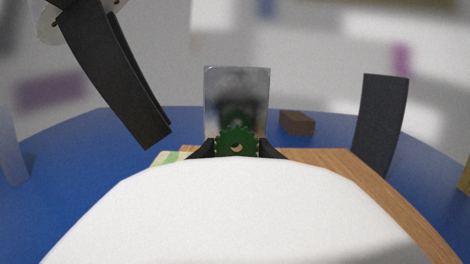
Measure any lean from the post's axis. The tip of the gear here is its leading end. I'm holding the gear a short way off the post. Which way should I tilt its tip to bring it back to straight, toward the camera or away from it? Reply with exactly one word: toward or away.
toward
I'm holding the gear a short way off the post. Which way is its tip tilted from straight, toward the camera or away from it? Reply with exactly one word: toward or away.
away
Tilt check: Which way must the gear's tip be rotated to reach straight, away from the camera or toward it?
The tip must be rotated 6° toward the camera.
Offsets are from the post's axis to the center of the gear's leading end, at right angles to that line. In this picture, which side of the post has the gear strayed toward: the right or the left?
It has strayed toward the right.
